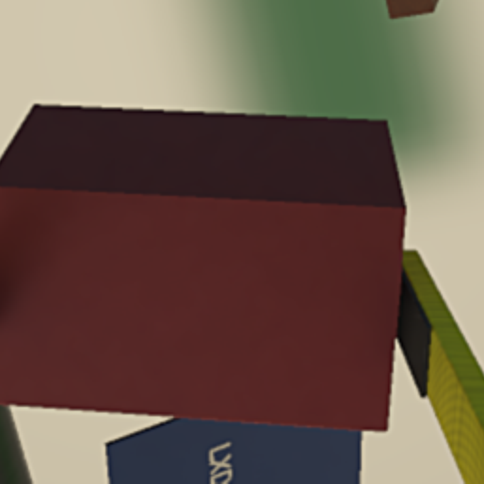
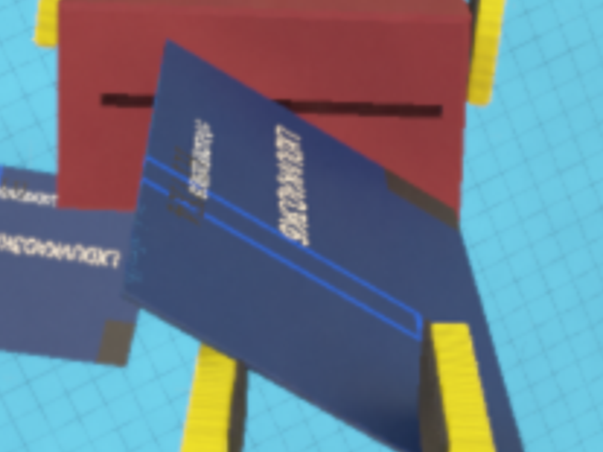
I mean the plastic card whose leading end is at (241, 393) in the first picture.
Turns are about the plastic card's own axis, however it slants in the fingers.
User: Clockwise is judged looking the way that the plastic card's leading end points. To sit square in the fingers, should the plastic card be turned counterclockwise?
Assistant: yes

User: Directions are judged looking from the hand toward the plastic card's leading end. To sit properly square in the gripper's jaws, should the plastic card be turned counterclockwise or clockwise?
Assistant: counterclockwise

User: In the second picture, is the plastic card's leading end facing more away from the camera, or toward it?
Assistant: away

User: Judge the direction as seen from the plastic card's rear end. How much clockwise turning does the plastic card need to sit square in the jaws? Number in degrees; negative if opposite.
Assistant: -31

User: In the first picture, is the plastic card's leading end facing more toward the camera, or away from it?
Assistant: toward
